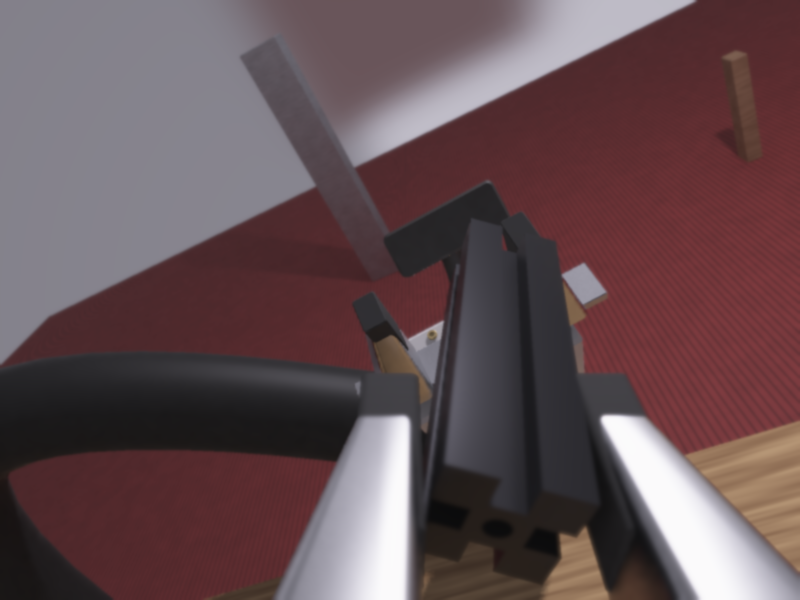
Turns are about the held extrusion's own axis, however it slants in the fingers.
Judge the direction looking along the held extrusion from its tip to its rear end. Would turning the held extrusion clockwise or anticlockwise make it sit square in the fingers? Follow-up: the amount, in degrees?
clockwise, 12.4°

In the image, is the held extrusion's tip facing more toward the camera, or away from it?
away

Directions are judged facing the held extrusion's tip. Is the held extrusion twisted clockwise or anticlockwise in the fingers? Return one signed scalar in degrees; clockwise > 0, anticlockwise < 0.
-12.4
